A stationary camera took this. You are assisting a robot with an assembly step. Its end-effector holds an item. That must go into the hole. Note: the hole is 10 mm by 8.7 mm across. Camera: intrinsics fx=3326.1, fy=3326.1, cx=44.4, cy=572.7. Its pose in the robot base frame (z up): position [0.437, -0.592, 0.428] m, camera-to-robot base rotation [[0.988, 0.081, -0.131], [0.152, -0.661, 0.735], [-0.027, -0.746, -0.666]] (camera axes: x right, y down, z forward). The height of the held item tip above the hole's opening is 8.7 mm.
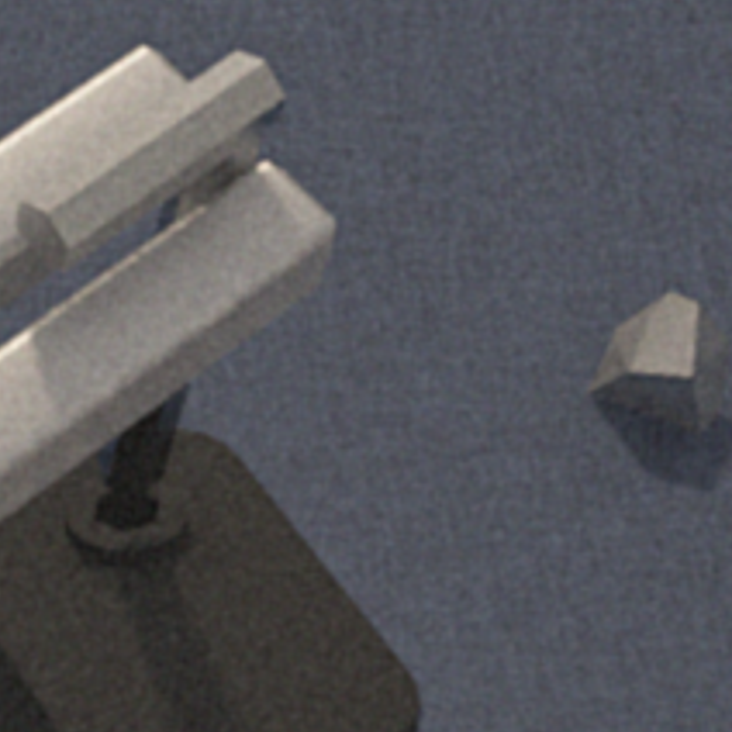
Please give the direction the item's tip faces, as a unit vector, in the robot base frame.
[-0.19, 0.31, -0.93]

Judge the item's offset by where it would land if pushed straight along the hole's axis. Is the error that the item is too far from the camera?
No

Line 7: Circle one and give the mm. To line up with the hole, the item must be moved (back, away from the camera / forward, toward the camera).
Back, away from the camera, 2.3 mm

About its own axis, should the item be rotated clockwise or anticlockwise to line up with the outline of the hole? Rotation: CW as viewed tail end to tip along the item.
Clockwise

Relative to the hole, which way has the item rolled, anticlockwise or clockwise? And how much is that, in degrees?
Anticlockwise, 18.8 deg
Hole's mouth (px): [126, 509]

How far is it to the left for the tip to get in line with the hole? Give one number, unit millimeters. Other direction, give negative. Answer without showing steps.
0.4

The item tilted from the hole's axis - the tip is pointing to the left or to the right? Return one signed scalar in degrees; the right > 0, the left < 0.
-8.3

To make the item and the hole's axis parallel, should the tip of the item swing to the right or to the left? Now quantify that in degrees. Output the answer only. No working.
Right, 8.3 deg
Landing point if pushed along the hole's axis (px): [129, 519]
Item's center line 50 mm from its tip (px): [185, 264]

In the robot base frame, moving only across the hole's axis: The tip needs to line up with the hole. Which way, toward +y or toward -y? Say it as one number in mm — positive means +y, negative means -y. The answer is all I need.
2.2

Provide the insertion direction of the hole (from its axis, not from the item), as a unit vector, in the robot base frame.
[0.00, 0.00, -1.00]
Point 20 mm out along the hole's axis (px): [125, 394]

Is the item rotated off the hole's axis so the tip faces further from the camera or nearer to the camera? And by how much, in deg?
Further, 19.7 deg

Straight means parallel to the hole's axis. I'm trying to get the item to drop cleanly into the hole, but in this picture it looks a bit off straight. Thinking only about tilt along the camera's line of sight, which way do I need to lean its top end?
Away from the camera
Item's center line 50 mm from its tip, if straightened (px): [124, 163]
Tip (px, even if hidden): [129, 471]
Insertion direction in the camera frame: [0.03, 0.75, 0.67]

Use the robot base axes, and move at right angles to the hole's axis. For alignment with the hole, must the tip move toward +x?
No
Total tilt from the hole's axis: 21.3 deg
